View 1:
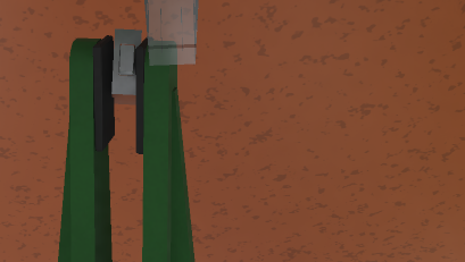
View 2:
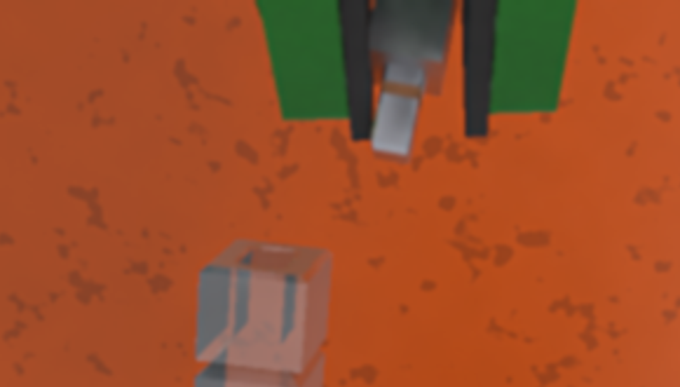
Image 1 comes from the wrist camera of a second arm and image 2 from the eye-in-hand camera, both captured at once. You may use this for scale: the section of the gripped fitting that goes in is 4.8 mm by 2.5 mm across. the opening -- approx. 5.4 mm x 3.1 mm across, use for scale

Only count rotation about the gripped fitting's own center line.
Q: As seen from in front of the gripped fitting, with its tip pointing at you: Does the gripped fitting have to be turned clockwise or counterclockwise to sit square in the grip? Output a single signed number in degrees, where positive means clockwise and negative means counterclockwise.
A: 0.7
